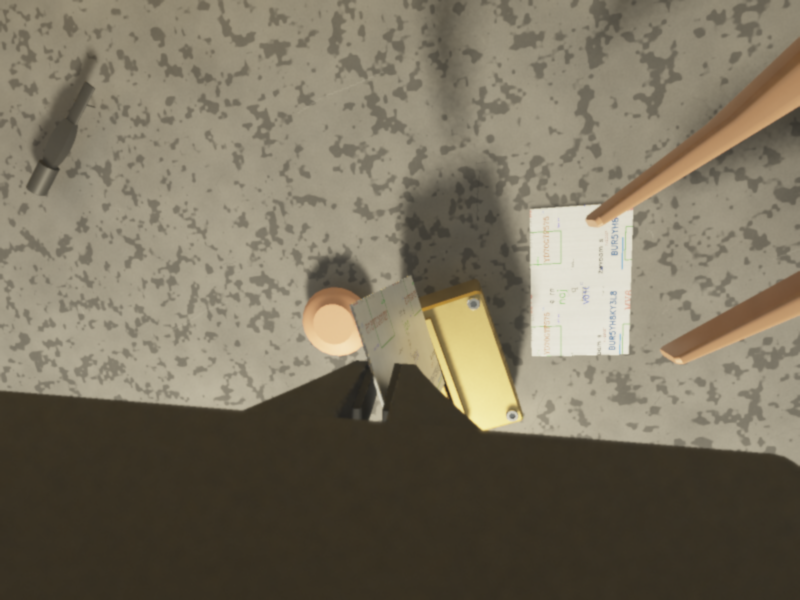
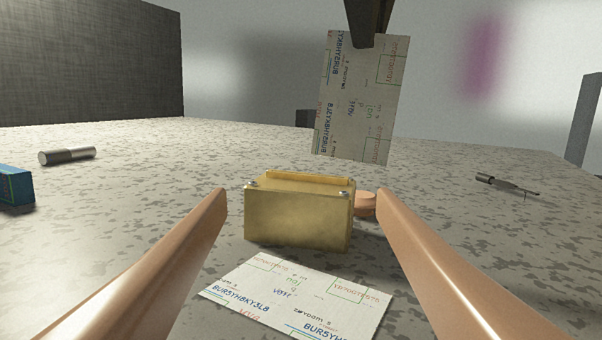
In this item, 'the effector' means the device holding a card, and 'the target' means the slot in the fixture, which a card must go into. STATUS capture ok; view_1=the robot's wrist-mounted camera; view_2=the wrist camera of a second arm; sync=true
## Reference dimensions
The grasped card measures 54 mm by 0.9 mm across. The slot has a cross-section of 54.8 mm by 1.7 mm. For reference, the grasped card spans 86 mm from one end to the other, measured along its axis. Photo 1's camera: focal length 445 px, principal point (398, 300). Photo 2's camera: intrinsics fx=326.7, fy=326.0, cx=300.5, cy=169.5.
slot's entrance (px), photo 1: (442, 376)
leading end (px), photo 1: (427, 329)
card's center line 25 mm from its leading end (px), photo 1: (417, 342)
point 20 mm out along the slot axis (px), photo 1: (440, 392)
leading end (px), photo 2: (347, 159)
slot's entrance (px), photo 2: (307, 173)
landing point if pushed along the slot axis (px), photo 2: (346, 179)
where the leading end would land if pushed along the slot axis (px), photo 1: (429, 322)

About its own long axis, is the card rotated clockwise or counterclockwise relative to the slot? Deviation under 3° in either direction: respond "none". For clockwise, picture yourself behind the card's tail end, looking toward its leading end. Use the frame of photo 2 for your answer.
none

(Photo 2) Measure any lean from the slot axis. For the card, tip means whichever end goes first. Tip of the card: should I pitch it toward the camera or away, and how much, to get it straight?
Away, 3°

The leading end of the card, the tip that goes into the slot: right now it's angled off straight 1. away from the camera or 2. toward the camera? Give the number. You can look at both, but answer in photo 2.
2

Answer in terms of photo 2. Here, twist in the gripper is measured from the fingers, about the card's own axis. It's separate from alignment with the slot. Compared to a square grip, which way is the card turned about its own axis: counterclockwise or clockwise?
counterclockwise

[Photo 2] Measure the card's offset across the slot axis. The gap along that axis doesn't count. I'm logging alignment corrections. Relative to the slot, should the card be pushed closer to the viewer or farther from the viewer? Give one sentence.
It should be pushed farther from the viewer.

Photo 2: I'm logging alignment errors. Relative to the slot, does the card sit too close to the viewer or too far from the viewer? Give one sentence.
It sits too close to the viewer.

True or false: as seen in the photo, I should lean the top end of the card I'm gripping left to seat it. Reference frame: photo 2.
True

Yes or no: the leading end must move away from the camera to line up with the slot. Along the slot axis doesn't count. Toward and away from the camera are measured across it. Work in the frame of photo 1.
yes

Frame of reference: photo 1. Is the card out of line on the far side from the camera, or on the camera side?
On the camera side, 27.2 mm.
